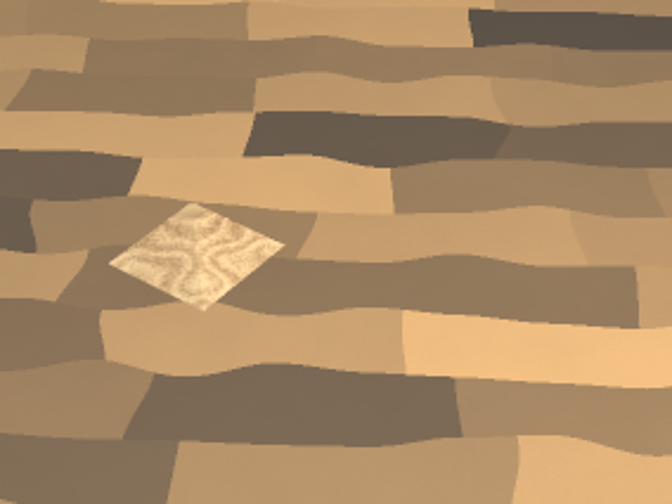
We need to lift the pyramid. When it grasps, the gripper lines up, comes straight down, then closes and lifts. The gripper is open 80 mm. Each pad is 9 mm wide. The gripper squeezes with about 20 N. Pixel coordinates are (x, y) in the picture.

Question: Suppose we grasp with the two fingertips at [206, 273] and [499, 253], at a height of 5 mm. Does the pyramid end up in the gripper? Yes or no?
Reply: No
